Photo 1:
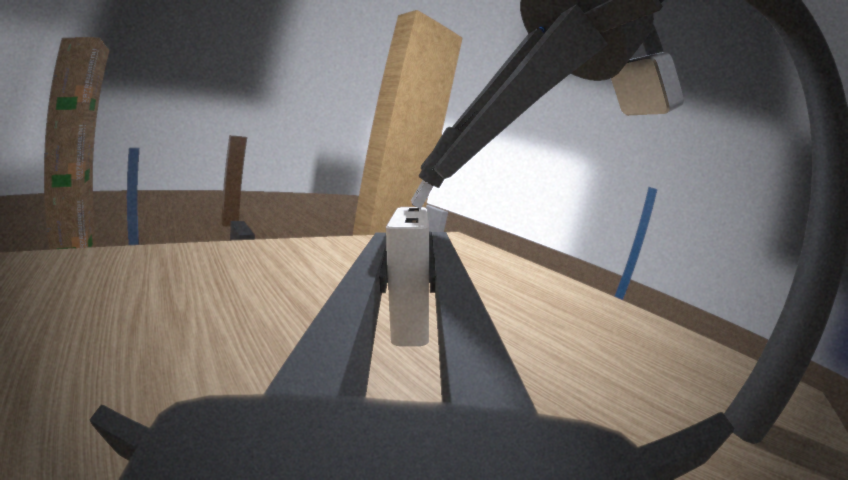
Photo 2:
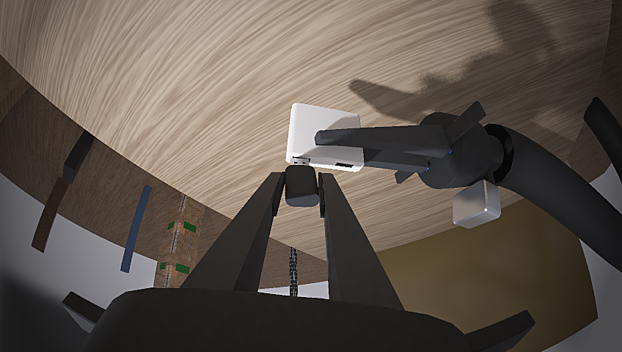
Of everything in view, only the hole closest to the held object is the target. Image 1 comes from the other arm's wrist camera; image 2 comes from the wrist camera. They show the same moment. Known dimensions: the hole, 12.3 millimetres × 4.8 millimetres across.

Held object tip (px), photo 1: [415, 204]
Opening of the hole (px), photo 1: [413, 209]
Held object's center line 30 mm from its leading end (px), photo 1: [447, 148]
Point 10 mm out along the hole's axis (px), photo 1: [413, 188]
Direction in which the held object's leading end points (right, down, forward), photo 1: [-0.49, 0.85, 0.20]
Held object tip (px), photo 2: [299, 161]
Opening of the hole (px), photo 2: [301, 159]
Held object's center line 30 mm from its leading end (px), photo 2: [301, 190]
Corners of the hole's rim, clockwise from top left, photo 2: [292, 156], [311, 158], [309, 162], [291, 159]
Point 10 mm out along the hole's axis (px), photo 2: [300, 172]
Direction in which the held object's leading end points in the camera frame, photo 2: [-0.09, -0.59, 0.81]
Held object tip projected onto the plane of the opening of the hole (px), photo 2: [299, 158]
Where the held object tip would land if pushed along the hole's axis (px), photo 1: [415, 209]

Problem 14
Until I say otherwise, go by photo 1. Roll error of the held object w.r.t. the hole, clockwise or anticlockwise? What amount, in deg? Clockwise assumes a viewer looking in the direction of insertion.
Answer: Anticlockwise, 5°

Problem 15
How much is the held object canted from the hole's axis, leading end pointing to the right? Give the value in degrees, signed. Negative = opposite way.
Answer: -30
